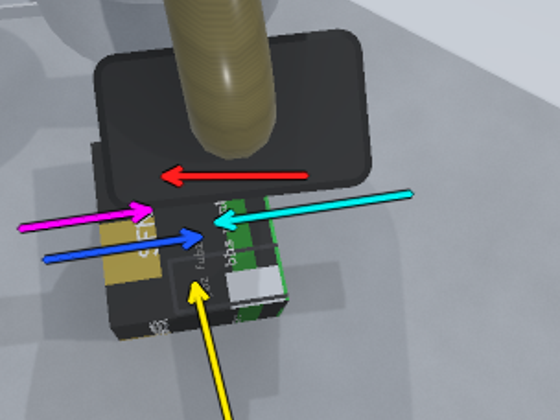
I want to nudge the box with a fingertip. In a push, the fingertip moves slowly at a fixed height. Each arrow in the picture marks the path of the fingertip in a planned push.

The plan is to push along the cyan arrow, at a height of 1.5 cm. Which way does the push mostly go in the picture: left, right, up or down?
left

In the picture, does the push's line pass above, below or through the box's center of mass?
Through it

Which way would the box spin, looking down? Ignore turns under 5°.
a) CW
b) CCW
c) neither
c
